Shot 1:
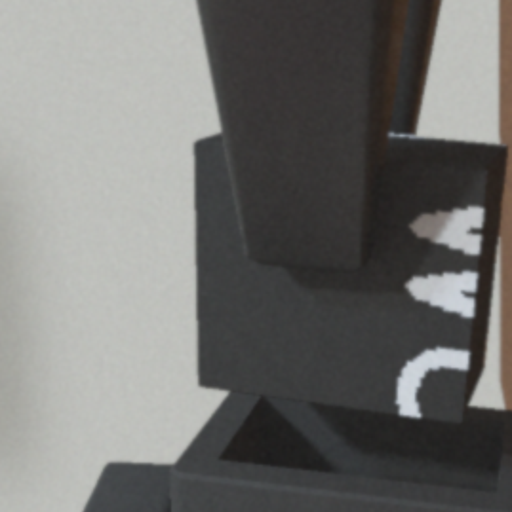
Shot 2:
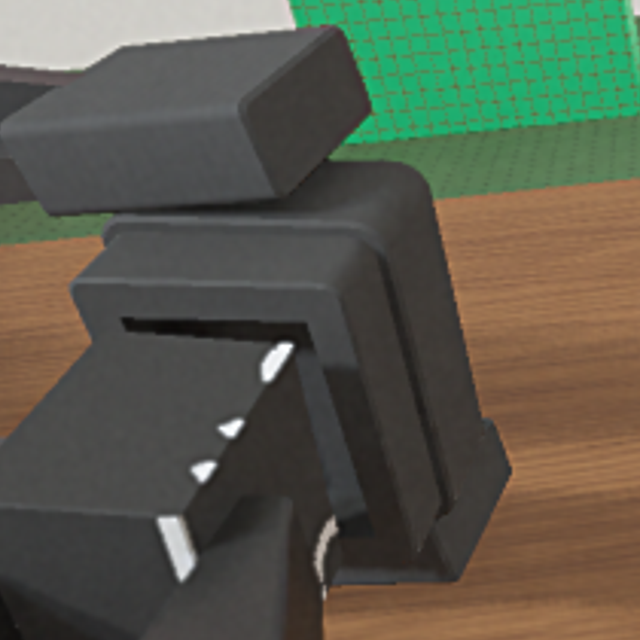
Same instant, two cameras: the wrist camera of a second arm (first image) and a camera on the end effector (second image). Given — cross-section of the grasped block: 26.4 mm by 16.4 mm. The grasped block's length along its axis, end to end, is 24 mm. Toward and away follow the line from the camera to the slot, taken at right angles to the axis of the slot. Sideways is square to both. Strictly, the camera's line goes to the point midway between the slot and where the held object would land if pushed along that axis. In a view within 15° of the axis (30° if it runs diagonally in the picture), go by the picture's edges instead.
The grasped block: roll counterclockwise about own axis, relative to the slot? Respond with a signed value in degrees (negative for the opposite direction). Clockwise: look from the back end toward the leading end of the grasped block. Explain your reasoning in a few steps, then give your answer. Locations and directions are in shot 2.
Across its leading end, its midline runs from (146, 445) to (320, 458)
Matched to the slot, that would run from (148, 450) to (319, 452)
So it's rolled about 4° clockwise
=> -4

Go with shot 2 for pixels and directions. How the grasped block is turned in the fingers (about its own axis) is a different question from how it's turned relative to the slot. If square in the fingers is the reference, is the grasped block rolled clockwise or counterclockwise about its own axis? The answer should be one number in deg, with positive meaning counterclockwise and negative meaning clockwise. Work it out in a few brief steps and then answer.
Across its leading end, its midline runs from (146, 445) to (320, 458)
Square in the fingers, that would run from (148, 450) to (319, 452)
So it's rolled about 4° clockwise
=> -4

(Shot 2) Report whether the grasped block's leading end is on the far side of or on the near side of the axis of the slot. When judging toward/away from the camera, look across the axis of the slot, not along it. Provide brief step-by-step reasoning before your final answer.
Shot 2: leading end at (233, 451), slot at (257, 436)
Shot 1: leading end at (347, 378), slot at (369, 439)
Let g be the gap along the axis, d the offset away from shot 2's camera, and s the offset to the right in shot 2
s ≈ -1.0 mm
In shot 2 it looks 2.4 mm out along the axis: 0.71 g + 0.71 d = 2.4
In shot 1 it looks 6.2 mm out along the axis: 0.91 g - 0.3 d + 0.28 s = 6.2
Solving: g = 6.2 mm, d = -2.8 mm
=> Near side

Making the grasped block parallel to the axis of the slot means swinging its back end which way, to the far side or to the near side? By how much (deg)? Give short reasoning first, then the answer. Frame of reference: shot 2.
Leading end at (233, 451)
20 mm back along its center line: (139, 599)
If it were straight, that would be at (135, 599)
The difference has a component of 1.8 px to the near side
At about 7.63 px/mm, that's 1.8 / 7.63 = 0.2 mm
Its back end leans asin(0.2 / 20) = 1° that way, so its leading end points to the far side
=> Far side, 1°
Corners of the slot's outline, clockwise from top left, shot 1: (262, 394), (505, 421), (497, 493), (217, 459)
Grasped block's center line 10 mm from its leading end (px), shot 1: (352, 284)
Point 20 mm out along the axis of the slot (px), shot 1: (380, 251)
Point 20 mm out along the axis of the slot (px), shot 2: (168, 572)
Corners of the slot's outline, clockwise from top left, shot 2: (119, 317), (306, 321), (376, 538), (214, 534)
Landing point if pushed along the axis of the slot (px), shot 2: (259, 414)
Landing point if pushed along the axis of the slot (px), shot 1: (345, 432)
